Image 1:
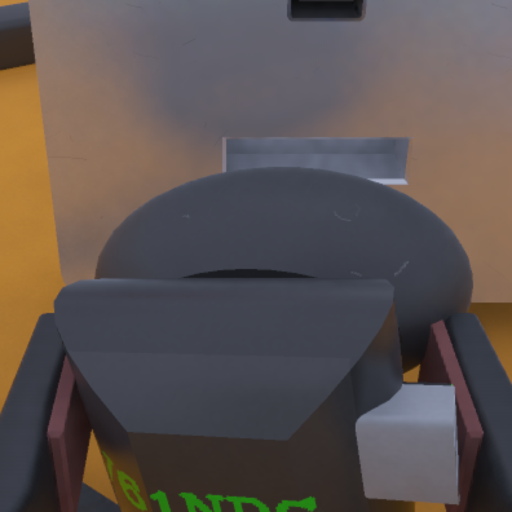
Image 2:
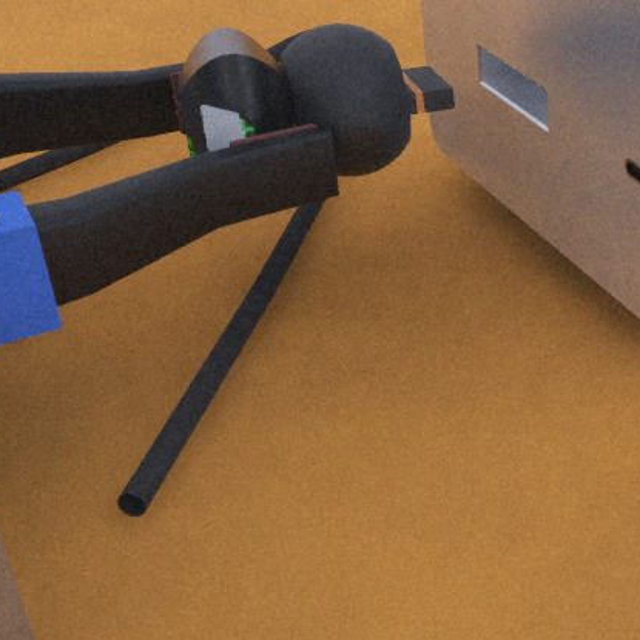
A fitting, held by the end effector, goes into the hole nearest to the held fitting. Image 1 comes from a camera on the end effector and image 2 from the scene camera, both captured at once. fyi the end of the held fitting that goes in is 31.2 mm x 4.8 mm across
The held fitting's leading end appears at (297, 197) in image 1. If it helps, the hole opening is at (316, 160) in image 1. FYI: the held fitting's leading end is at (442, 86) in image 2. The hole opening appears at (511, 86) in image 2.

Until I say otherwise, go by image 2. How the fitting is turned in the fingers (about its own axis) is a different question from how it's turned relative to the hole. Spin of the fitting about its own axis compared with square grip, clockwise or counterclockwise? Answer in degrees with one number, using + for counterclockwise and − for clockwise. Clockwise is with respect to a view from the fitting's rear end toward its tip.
10
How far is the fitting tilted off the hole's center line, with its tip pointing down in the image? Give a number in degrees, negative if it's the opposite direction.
4
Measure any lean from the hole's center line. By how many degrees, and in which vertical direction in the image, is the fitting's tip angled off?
4° down
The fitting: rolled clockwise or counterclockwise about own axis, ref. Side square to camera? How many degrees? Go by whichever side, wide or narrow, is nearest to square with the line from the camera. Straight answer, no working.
Clockwise, 12°
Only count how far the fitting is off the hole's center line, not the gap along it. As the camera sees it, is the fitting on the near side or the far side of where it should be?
the far side
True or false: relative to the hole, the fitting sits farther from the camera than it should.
True
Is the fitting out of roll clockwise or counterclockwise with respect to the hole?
Counterclockwise
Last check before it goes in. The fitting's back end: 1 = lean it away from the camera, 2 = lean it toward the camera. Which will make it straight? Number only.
2
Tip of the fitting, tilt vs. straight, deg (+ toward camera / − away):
12°
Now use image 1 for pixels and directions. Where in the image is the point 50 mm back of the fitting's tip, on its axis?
(238, 409)
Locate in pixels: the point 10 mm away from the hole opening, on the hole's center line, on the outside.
(322, 187)
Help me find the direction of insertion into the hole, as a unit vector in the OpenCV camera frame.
[0.00, -0.48, 0.88]
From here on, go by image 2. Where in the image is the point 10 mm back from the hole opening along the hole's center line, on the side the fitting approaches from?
(474, 94)
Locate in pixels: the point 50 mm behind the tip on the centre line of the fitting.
(233, 115)
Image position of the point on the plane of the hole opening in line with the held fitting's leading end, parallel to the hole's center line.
(501, 73)
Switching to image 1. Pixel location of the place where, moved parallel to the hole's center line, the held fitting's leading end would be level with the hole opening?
(291, 153)
